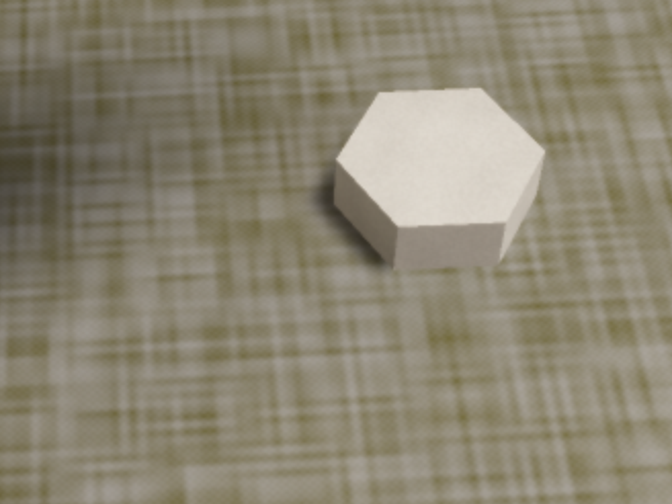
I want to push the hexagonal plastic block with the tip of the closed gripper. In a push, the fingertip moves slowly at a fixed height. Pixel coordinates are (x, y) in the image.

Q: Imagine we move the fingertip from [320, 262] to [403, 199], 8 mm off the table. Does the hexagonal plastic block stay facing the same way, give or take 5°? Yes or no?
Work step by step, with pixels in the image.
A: In the image, it goes mostly right.
The center of mass is at [437, 177]. Projected to the push's height, it's at [438, 173].
The push's line passes through the center of mass.
Pushing right, through the center of mass, slides it with almost no turn.
Answer: Yes
